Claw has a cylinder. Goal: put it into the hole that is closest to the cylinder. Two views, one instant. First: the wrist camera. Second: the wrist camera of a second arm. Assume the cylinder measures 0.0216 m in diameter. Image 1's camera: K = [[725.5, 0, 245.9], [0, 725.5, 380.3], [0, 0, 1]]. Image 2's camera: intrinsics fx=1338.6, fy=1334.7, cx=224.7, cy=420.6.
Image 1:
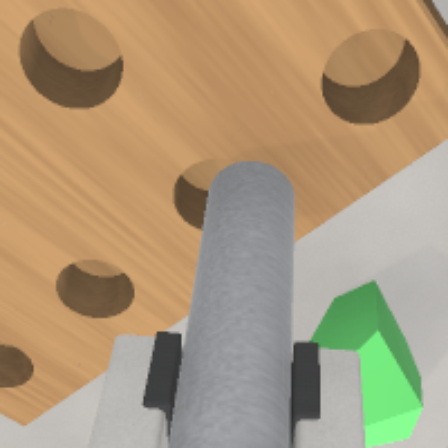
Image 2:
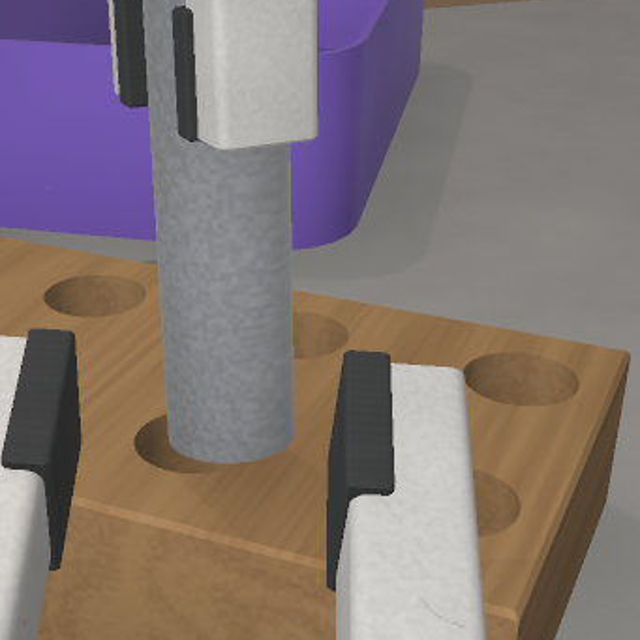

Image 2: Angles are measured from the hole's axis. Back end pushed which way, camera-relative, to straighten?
Toward the camera.
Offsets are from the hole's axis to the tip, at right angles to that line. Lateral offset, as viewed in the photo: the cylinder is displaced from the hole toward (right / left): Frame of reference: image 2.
Right
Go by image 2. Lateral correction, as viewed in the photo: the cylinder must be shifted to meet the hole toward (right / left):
Left
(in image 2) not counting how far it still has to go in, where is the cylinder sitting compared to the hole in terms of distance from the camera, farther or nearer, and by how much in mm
nearer, 6.8 mm
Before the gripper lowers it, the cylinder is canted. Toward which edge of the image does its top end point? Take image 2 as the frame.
Left
